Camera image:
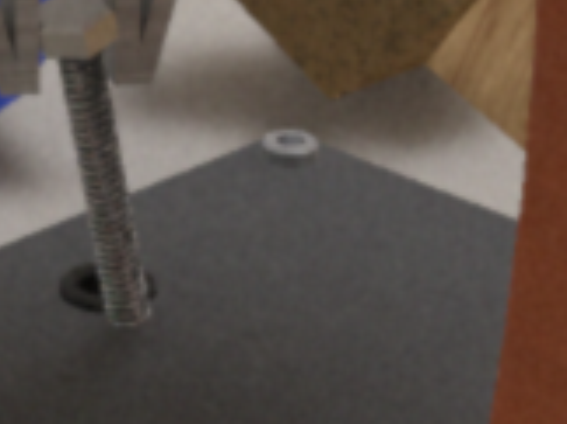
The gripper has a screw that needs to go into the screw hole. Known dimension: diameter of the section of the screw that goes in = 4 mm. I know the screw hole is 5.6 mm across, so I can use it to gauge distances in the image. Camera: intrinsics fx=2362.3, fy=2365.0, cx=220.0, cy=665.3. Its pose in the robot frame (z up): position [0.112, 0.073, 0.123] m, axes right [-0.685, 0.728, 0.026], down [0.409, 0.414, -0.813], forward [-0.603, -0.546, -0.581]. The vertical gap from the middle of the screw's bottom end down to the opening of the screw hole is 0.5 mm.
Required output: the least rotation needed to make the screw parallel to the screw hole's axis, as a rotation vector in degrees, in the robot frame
[0, -13, 0]

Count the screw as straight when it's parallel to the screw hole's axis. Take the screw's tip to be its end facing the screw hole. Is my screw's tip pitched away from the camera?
Yes.

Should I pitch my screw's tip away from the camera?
No.

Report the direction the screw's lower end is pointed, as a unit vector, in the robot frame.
[-0.22, 0.00, -0.97]

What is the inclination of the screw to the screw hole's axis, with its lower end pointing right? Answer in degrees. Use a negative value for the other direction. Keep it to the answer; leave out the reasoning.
+9

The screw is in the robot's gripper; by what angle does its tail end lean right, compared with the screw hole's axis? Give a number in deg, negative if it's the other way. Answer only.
-9

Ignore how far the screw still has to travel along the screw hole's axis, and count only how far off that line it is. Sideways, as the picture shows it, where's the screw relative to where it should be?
Too far right

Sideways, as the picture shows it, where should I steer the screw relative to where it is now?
Further left

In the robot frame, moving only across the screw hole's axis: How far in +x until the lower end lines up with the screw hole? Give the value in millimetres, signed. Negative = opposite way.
-4

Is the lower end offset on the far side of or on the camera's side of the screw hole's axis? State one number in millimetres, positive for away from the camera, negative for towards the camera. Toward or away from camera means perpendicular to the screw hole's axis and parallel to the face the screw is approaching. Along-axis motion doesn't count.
-8

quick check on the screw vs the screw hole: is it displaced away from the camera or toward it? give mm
toward the camera, 8 mm
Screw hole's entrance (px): (107, 280)
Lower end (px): (129, 316)
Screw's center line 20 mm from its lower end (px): (92, 125)
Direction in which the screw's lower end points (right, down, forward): [0.13, 0.70, 0.70]
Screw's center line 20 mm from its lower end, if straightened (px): (129, 104)
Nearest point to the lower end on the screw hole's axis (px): (107, 275)
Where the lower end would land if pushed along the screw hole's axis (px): (129, 321)
